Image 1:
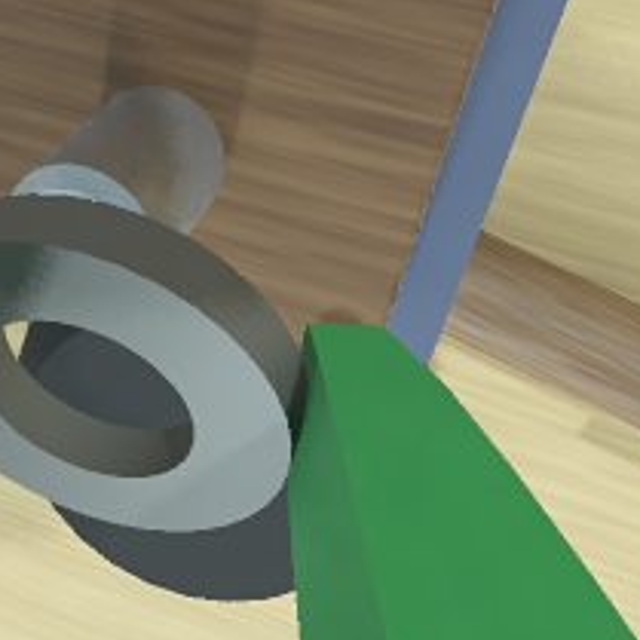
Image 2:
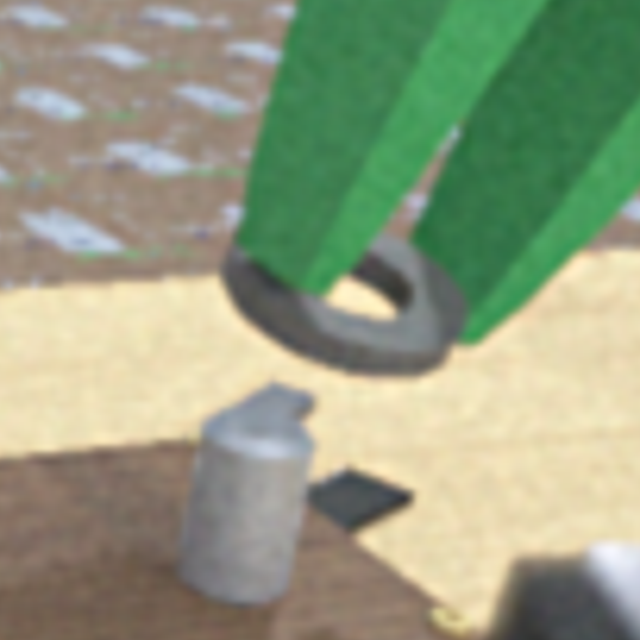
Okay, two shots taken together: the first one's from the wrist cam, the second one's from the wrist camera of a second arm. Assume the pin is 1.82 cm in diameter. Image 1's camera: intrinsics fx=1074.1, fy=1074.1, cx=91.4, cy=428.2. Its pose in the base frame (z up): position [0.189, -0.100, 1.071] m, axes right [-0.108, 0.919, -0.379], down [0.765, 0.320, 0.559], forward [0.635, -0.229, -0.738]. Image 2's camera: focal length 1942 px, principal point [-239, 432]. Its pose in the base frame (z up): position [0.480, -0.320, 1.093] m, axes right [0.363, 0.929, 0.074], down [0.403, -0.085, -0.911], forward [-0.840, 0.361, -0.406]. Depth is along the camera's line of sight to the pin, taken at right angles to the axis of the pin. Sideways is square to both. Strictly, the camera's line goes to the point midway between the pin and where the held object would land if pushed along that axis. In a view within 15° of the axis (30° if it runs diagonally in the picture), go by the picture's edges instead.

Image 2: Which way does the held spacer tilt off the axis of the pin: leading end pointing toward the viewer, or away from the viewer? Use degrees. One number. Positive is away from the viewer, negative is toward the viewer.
11
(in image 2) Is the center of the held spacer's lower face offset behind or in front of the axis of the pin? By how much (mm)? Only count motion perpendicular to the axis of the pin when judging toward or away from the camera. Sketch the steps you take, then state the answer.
Image 2: leading end at [335, 307], pin at [260, 422]
Image 1: leading end at [107, 355], pin at [71, 250]
Let g be the gap along the axis, d the offset away from image 2's camera, and s the offset to the right in image 2
s ≈ 7.7 mm
In image 2 it looks 20.0 mm out along the axis: 0.93 g + 0.37 d = 20.0
In image 1 it looks 4.9 mm out along the axis: 0.58 g - 0.8 d + 0.13 s = 4.9
Solving: g = 18.2 mm, d = 8.3 mm
So: 8.3 mm behind
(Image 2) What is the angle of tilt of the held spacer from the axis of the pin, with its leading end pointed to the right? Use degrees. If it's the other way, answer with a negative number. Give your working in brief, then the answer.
Leading end at [335, 307]
10 mm back along its center line: [359, 255]
If it were straight, that would be at [347, 247]
The difference has a component of 13.2 px to the right
At about 6.67 px/mm, that's 13.2 / 6.67 = 2.0 mm
Its back end leans asin(2.0 / 10) = 12° that way, so its leading end points to the left
So: -12
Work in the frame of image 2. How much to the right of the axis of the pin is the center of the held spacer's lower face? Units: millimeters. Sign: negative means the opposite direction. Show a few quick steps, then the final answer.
Leading end at [335, 307], pin at [260, 422]
Gap along the axis ≈ 18.2 mm
Pushed straight on, it lands at [313, 413]
Its miss has a component of 49.4 px to the right
Scale that way ≈ 6.43 px/mm
Offset = 49.4 / 6.43 = 7.7 mm
So: 7.7
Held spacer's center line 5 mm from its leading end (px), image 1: [87, 395]
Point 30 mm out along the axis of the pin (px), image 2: [295, 243]
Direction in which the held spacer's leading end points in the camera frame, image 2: [-0.20, 0.77, 0.61]
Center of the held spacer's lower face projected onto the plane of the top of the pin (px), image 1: [170, 267]
